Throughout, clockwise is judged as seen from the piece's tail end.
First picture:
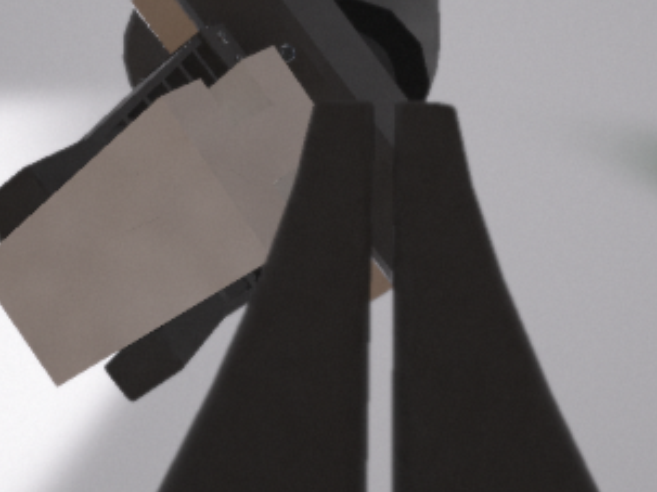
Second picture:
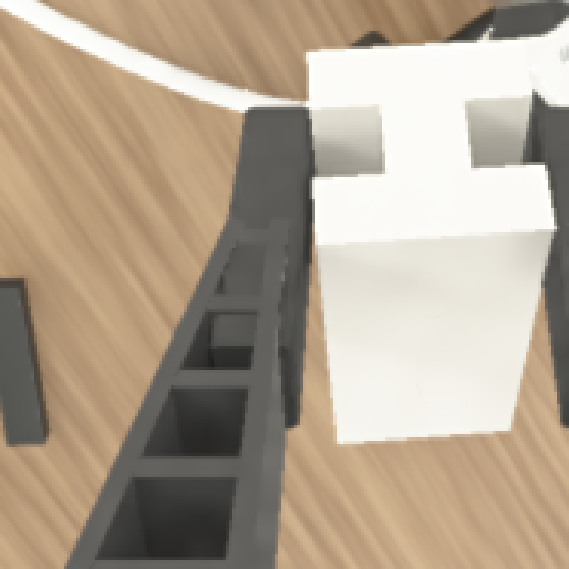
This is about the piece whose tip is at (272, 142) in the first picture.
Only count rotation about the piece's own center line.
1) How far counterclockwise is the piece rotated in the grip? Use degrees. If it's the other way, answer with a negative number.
4
